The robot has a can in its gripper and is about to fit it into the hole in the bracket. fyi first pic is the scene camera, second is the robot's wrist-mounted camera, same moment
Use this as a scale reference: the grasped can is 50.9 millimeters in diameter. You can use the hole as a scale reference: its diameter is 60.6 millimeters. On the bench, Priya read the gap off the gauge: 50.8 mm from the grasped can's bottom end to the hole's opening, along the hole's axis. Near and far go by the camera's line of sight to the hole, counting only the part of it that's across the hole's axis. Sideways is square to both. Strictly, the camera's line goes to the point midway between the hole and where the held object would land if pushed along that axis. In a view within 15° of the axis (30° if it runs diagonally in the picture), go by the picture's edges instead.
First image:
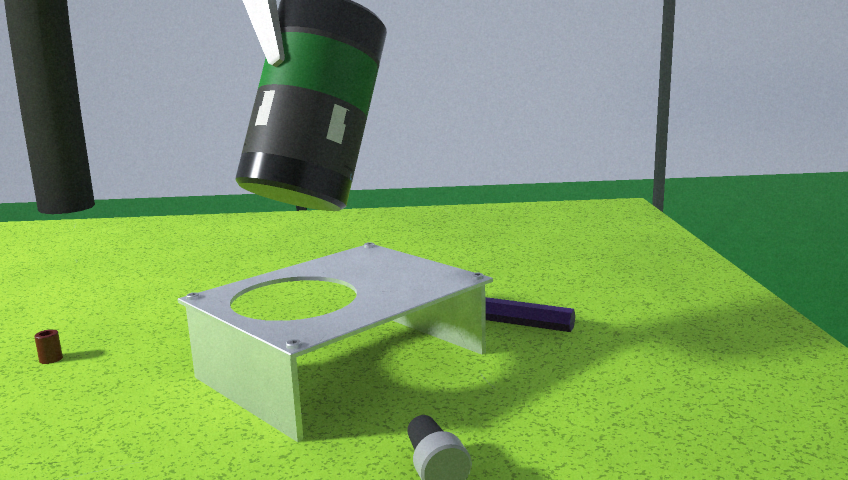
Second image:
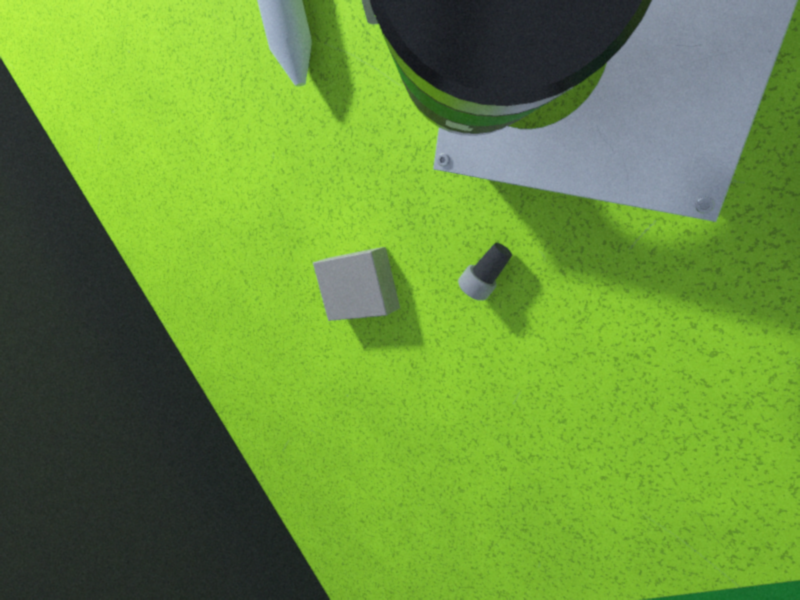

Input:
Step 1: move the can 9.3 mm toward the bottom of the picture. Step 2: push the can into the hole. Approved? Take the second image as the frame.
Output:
Not yet. That move goes the wrong way. Swing the can's tail end 13.3 degrees toward the bottom of the picture and 23.7 degrees further from the camera, pivoting on its leading end. Move the can 9.3 mm toward the top of the picture. Then push it straight in.
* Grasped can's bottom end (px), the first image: (290, 197)
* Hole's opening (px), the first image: (294, 296)
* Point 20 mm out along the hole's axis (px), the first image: (290, 257)
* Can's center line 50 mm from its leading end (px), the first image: (315, 92)
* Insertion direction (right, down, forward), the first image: [0.03, 0.96, 0.28]
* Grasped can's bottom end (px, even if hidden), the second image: (474, 57)
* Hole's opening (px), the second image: (533, 52)
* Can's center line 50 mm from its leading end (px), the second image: (490, 10)
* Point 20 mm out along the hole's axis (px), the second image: (518, 44)
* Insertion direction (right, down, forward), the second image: [0.52, -0.27, 0.81]
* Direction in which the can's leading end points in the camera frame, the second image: [0.08, -0.27, 0.96]
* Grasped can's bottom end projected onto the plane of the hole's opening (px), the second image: (521, 74)
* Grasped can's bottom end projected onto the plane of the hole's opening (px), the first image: (299, 302)

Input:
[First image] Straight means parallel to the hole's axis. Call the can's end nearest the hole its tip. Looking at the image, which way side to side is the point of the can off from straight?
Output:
Left

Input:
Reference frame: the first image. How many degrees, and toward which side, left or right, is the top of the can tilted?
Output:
18.1 degrees, right
